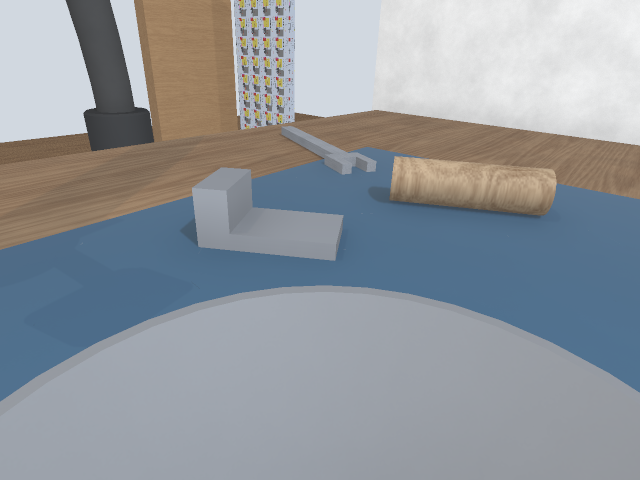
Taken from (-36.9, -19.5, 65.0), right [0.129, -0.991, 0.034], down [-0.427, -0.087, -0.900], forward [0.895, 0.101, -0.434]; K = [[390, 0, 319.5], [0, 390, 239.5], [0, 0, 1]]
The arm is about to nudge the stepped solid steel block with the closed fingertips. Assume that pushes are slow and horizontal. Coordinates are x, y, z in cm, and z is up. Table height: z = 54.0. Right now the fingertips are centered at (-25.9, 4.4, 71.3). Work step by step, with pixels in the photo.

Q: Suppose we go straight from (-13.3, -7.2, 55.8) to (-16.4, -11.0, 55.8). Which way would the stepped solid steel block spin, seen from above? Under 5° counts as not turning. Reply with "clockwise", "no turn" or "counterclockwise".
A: Center of mass: (256, 218)
Path: (180, 196) to (218, 218)
Looking along the push, its line passes 2.5 cm right of the center of mass.
Pushing on the right turns it counterclockwise.
Answer: counterclockwise
